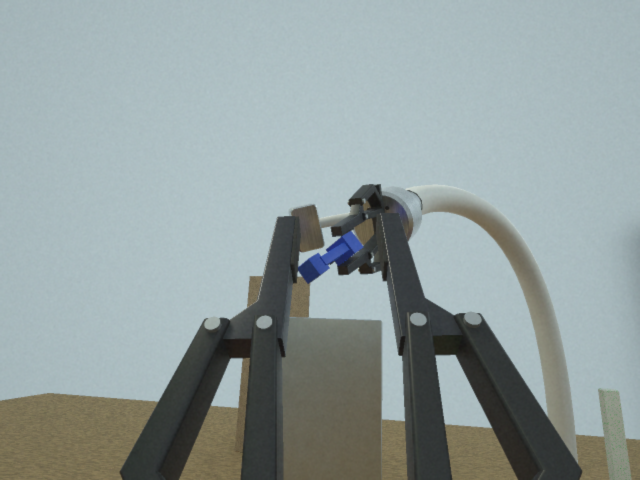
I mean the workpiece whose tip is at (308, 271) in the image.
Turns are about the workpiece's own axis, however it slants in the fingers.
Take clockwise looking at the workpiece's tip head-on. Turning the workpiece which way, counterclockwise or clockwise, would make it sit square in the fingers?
clockwise
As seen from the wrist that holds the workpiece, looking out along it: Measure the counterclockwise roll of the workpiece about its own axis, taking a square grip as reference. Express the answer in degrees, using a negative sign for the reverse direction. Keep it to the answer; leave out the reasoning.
-32
